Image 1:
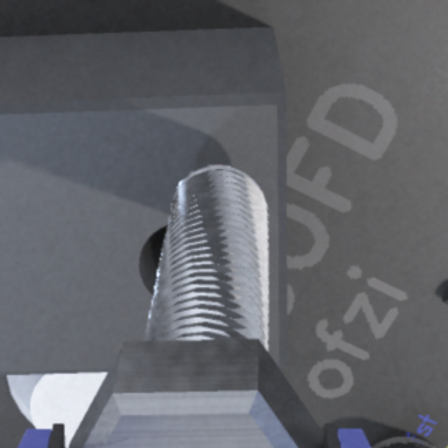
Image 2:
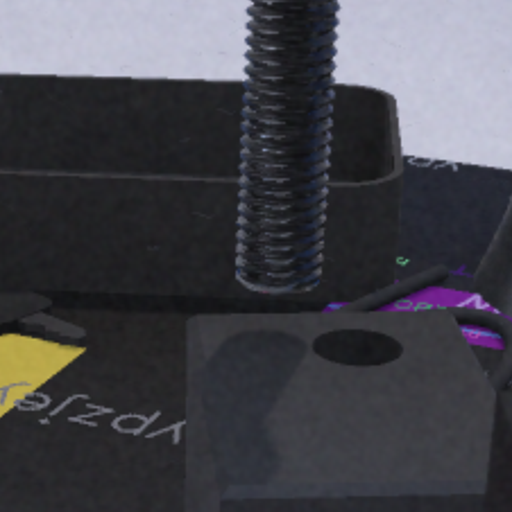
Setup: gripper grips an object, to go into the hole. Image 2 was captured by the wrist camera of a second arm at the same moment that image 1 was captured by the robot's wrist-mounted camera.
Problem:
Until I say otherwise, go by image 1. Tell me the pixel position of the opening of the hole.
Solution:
(185, 265)
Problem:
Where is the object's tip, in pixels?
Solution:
(219, 209)
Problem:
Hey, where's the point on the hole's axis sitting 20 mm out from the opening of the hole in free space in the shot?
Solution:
(183, 312)
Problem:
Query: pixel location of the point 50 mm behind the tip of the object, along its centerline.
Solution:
(206, 346)
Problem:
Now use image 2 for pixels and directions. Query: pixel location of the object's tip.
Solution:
(277, 279)
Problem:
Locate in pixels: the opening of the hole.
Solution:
(357, 347)
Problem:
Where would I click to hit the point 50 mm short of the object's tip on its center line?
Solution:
(293, 7)
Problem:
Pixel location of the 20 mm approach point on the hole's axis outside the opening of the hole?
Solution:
(363, 244)
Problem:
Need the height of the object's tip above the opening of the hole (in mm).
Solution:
11.0 mm
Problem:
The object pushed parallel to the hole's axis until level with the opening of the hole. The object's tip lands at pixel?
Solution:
(275, 334)
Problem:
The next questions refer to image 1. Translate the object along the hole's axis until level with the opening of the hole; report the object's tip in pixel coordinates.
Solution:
(219, 187)
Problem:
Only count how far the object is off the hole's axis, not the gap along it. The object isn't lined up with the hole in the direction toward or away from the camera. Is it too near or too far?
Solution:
Too near
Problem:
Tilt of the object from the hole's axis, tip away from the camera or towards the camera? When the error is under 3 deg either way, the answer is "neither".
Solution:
neither
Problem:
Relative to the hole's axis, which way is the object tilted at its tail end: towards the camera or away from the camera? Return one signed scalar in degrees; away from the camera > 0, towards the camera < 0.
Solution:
1
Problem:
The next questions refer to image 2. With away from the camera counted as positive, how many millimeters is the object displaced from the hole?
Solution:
4.0 mm
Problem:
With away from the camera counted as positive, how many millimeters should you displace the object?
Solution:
-4.0 mm
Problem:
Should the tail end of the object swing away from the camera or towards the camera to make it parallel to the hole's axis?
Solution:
Away
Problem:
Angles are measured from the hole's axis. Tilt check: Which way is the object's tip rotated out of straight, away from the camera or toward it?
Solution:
The tip is rotated 2° away from the camera.
